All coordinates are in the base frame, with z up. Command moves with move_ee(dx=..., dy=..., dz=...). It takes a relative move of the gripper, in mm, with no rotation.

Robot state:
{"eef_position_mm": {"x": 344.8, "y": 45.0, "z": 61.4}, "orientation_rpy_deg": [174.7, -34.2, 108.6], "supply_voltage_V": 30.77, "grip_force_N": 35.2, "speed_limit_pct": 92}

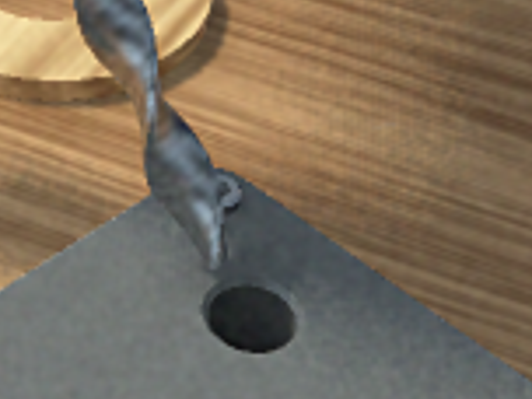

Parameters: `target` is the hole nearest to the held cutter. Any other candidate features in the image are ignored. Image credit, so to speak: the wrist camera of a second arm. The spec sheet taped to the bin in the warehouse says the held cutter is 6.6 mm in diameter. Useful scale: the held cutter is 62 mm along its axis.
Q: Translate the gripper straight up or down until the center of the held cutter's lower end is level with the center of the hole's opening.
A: move_ee(dx=0.0, dy=0.0, dz=-3.2)
